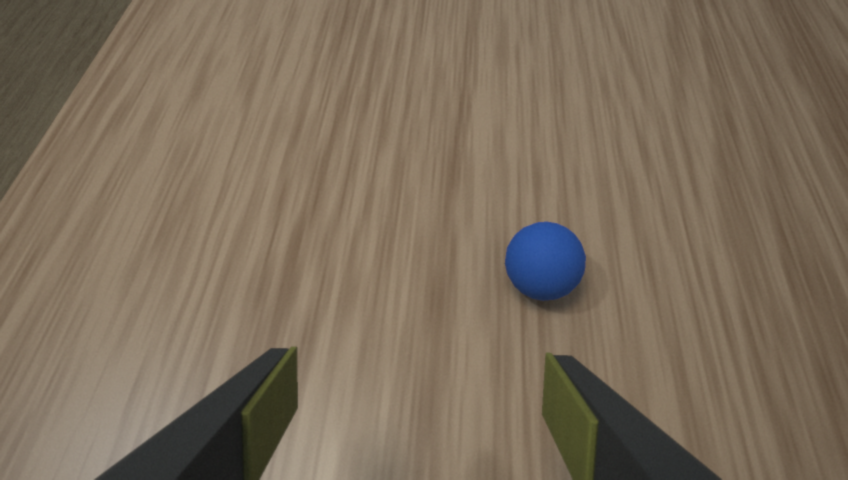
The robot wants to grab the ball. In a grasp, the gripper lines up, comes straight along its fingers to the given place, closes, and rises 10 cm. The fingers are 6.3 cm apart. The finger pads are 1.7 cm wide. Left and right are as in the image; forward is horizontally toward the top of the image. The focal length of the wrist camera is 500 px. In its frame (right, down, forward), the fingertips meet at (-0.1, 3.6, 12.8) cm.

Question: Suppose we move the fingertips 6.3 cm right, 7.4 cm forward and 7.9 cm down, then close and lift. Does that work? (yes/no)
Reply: yes
